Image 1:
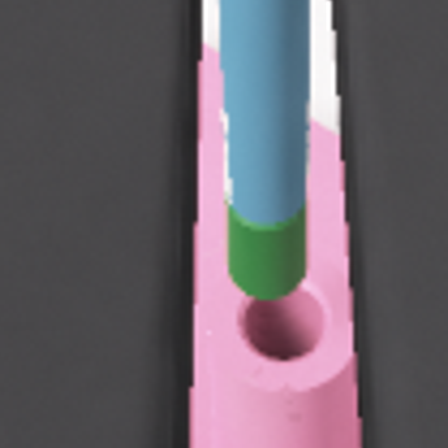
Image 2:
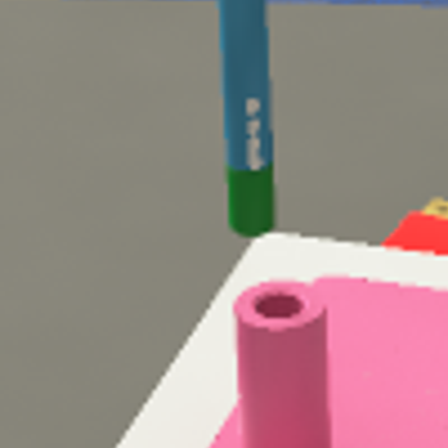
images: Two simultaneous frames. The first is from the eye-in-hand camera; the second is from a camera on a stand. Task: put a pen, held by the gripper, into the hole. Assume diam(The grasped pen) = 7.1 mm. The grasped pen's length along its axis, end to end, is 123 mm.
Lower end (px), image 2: (253, 229)
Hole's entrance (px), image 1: (284, 318)
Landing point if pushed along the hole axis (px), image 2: (256, 304)
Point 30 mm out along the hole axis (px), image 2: (271, 134)
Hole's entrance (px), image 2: (279, 303)
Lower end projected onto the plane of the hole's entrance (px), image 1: (269, 351)
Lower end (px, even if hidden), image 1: (267, 269)
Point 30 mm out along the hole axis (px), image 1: (281, 122)
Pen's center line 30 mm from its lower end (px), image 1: (265, 54)

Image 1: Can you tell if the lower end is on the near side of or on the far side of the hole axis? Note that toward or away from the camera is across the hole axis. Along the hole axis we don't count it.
Near side

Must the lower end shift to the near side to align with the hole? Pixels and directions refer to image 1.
No
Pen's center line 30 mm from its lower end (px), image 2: (244, 55)

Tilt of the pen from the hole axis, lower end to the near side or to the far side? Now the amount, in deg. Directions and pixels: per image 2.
0 deg
